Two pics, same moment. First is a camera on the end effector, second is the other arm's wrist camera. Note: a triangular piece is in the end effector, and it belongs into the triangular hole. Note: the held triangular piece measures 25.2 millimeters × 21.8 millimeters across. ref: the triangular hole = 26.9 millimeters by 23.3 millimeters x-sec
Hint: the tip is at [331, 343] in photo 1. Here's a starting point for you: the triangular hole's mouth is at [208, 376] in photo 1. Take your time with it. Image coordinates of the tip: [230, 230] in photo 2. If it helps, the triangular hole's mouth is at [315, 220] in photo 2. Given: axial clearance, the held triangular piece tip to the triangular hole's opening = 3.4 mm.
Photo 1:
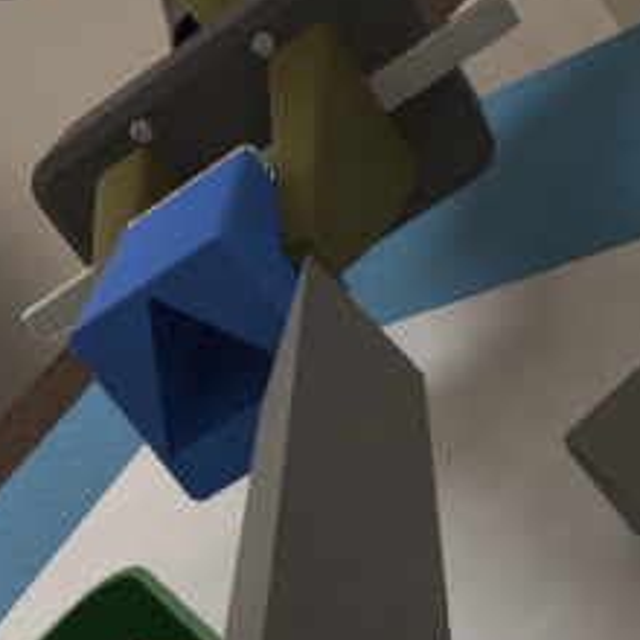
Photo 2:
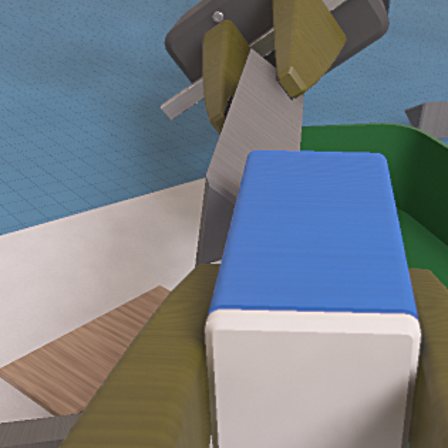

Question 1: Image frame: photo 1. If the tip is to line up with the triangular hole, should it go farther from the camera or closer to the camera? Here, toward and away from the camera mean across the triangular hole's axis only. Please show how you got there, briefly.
Photo 1: tip at [331, 343], triangular hole at [208, 376]
Photo 2: tip at [230, 230], triangular hole at [315, 220]
Let g be the gap along the axis, d the offset away from photo 1's camera, and s the offset to the right in photo 1
s ≈ 17.5 mm
In photo 1 it looks -9.5 mm out along the axis: 0.38 g + 0.92 d - 0.1 s = -9.5
In photo 2 it looks -2.7 mm out along the axis: 0.48 g - 0.64 d - 0.61 s = -2.7
Solving: g = 3.5 mm, d = -9.9 mm
=> Farther
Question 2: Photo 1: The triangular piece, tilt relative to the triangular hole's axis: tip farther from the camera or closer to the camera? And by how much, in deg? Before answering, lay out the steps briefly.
Tip at [331, 343]
50 mm back along its center line: [322, 490]
If it were straight, that would be at [322, 490]
The difference has a component of 0.0 px closer to the camera
At about 7.66 px/mm, that's 0.0 / 7.66 = 0.0 mm
Its back end leans asin(0.0 / 50) = 0° that way
=> 0°
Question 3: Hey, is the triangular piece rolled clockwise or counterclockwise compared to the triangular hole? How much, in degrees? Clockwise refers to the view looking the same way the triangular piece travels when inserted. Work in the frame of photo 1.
Clockwise, 21°
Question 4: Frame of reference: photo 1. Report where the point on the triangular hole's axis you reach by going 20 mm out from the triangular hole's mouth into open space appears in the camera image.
[194, 428]
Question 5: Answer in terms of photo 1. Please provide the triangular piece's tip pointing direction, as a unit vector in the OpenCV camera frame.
[0.01, -0.49, 0.87]
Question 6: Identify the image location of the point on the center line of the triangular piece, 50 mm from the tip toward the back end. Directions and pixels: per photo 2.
[250, 147]
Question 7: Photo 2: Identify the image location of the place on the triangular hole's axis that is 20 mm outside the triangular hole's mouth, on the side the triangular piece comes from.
[315, 182]
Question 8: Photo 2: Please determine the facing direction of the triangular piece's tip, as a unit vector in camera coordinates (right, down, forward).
[-0.01, 0.47, -0.88]
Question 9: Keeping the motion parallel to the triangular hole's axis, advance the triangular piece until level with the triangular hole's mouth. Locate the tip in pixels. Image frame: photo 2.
[228, 238]
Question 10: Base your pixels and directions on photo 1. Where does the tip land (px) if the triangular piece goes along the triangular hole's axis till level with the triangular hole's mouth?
[331, 335]
